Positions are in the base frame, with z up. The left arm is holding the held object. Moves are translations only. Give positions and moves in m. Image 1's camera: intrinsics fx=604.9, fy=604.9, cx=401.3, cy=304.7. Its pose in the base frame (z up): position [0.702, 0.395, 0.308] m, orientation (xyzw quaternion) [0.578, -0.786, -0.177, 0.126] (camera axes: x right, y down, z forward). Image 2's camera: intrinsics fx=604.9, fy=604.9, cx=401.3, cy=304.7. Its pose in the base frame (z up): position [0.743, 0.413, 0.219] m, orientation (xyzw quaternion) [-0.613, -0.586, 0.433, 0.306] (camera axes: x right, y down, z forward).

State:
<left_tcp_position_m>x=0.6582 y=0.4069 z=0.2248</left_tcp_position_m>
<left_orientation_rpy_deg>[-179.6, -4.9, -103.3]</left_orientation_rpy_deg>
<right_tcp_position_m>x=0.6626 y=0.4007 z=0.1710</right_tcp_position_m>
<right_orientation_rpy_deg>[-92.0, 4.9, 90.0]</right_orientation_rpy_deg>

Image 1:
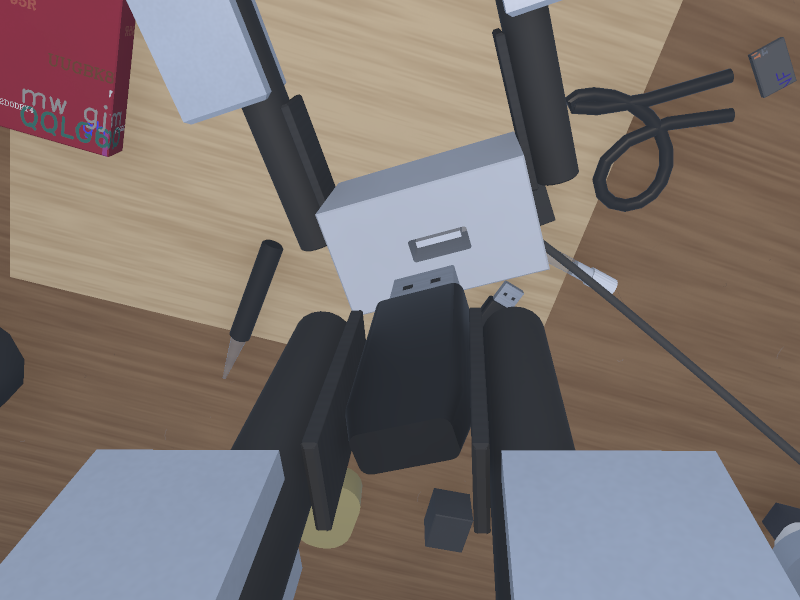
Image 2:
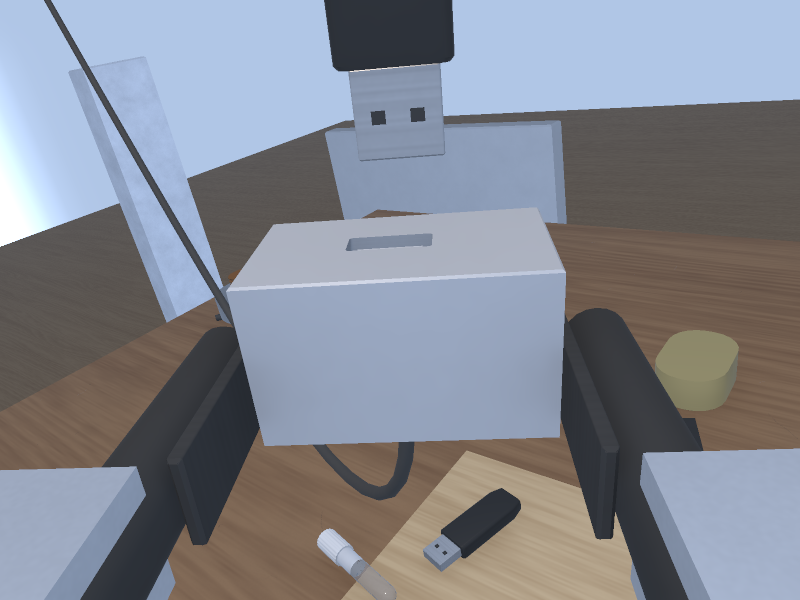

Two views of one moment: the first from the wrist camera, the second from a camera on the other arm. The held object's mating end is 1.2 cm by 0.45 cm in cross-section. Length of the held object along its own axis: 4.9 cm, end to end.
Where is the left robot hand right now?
x=0.6582 y=0.4069 z=0.2248

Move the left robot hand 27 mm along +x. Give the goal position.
x=0.6852 y=0.4069 z=0.2248

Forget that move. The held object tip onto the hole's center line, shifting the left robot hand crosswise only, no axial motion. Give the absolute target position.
x=0.6609 y=0.4041 z=0.2250
